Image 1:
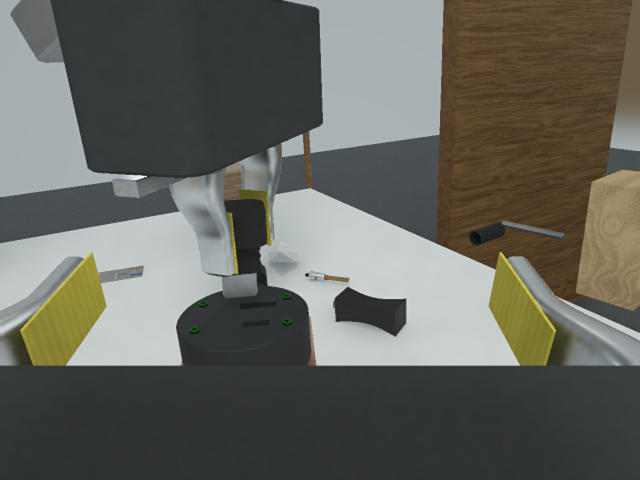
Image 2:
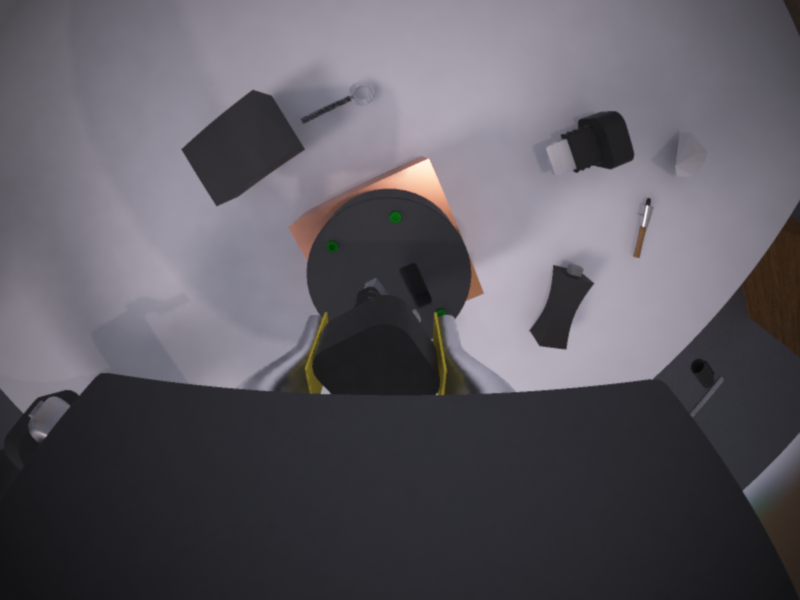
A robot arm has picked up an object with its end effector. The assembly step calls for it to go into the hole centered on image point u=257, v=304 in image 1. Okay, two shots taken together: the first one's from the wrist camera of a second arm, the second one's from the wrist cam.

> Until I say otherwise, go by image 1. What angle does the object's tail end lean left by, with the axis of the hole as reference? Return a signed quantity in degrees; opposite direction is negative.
-2.3
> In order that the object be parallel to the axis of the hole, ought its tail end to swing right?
No
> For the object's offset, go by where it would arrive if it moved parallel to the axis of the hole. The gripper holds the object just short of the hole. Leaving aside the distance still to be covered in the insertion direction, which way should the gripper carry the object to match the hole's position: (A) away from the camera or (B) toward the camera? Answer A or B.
A
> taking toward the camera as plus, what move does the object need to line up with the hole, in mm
-10.9 mm
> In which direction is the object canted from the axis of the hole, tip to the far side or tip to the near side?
Far side
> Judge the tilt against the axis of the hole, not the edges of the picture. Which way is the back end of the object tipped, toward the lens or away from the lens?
Toward the lens
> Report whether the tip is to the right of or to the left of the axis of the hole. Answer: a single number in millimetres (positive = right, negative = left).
-8.3
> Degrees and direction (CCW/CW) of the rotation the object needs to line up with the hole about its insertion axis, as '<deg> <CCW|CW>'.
6.1 CW
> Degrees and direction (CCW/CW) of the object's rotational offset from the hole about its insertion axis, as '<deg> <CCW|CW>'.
6.1 CCW
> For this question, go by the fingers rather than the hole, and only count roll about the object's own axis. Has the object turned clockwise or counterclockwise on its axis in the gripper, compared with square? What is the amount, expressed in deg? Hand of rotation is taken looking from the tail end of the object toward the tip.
30.7 degrees counterclockwise
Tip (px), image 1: [240, 295]
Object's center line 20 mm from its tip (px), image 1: [237, 259]
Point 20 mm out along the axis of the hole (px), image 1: [254, 270]
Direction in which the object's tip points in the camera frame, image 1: [0.01, 0.93, 0.37]
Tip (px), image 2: [383, 295]
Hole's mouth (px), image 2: [416, 286]
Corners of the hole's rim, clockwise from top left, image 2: [399, 269], [415, 262], [433, 302], [418, 308]
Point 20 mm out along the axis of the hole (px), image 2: [420, 308]
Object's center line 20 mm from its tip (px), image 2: [380, 324]
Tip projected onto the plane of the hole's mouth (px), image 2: [383, 283]
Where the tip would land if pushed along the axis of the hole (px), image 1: [243, 316]
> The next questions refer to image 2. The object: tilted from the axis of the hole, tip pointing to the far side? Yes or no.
No
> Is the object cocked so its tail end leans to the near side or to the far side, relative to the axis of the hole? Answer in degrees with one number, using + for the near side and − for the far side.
-3.2
